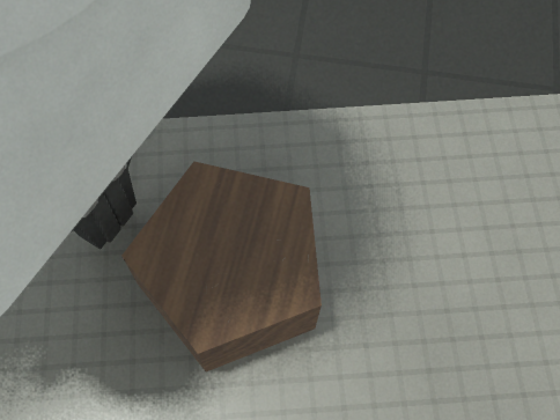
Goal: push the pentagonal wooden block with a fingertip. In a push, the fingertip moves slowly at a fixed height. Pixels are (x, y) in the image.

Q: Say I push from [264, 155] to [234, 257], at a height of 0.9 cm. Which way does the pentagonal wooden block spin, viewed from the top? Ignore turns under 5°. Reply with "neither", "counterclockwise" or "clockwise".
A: neither
